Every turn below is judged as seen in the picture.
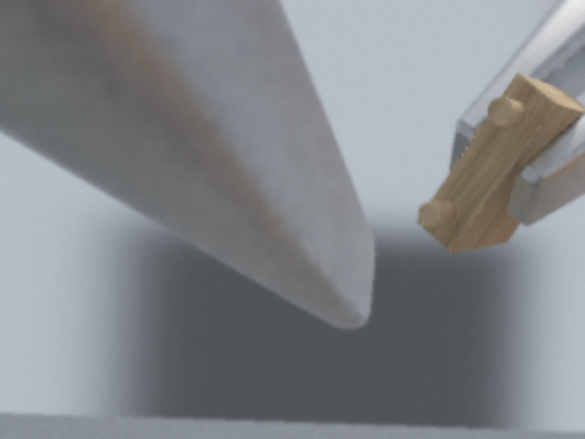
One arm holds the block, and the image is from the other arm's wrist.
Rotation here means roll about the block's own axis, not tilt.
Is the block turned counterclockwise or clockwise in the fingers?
clockwise
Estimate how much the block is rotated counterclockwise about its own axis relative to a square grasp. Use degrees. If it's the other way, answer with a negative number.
-4
